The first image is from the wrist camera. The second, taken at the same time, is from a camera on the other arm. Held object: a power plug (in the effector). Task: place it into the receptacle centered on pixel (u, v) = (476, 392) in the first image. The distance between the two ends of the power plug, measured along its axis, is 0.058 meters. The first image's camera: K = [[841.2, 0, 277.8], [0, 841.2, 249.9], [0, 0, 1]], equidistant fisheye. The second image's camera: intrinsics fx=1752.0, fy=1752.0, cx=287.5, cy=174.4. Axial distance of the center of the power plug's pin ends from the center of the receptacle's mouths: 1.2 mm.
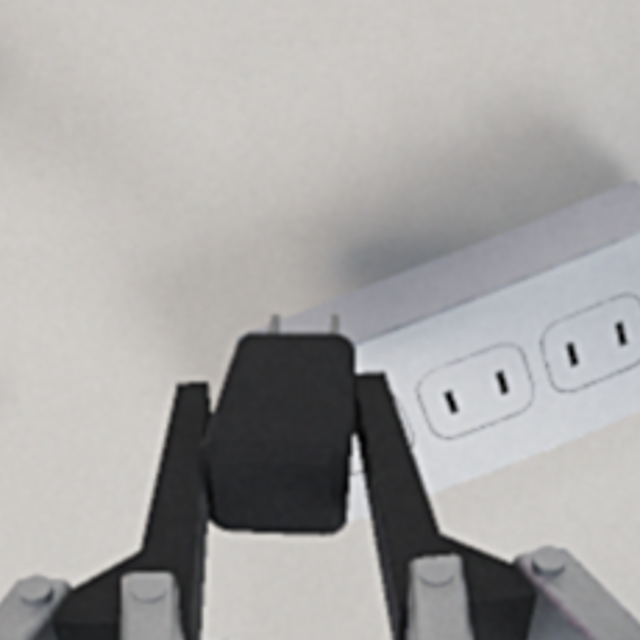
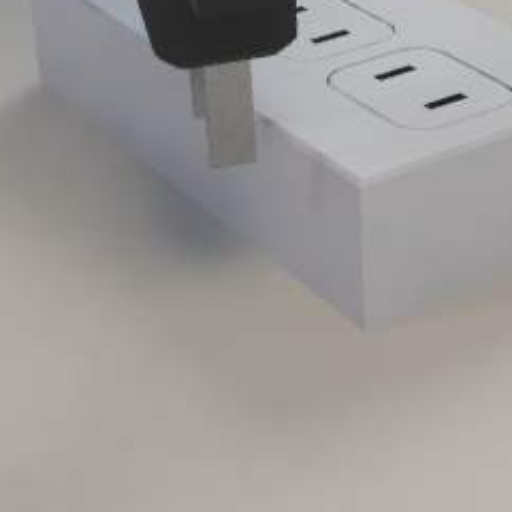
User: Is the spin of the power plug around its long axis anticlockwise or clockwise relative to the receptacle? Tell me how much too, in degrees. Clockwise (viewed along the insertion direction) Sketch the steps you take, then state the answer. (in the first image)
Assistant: Across its leading end, its midline runs from (272, 326) to (339, 327)
Matched to the receptacle, that would run from (275, 336) to (336, 317)
So it's rolled about 20° clockwise
Final answer: 20 degrees clockwise

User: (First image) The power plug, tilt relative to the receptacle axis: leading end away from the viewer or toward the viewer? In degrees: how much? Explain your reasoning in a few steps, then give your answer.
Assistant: Leading end at (305, 327)
50 mm back along its center line: (278, 468)
If it were straight, that would be at (323, 475)
The difference has a component of 15.7 px toward the viewer
At about 4.82 px/mm, that's 15.7 / 4.82 = 3.3 mm
Its tail end leans asin(3.3 / 50) = 4° that way, so its leading end points away from the viewer
Final answer: 4 degrees away

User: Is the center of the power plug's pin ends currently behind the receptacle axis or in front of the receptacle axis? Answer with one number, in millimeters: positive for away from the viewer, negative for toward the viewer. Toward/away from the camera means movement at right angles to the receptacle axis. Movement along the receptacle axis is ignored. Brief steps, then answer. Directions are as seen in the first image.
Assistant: The first image: leading end at (305, 327), receptacle at (476, 392)
The second image: leading end at (224, 138), receptacle at (308, 24)
Let g be the gap along the axis, d the offset away from the first image's camera, and s the offset to the right in the first image
s ≈ -32.4 mm
In the first image it looks -27.0 mm out along the axis: 0.6 g + 0.79 d + 0.11 s = -27.0
In the second image it looks -15.3 mm out along the axis: 0.92 g + 0.17 d + 0.34 s = -15.3
Solving: g = 1.0 mm, d = -30.4 mm
Final answer: -30.4

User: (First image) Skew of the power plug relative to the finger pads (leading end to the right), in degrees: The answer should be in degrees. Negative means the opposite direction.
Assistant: +8
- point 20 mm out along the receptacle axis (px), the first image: (498, 443)
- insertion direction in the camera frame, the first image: [-0.03, -0.40, 0.91]
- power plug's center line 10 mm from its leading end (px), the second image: (219, 78)
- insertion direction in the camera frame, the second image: [0.05, 0.89, 0.46]
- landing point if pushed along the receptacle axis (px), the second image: (225, 146)
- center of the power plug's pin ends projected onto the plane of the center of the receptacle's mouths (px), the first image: (305, 324)

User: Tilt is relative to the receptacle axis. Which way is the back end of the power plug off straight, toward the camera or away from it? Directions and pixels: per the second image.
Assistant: Toward the camera, by 9°.

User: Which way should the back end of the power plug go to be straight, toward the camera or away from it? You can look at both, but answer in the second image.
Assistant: Away from the camera, by 9°.
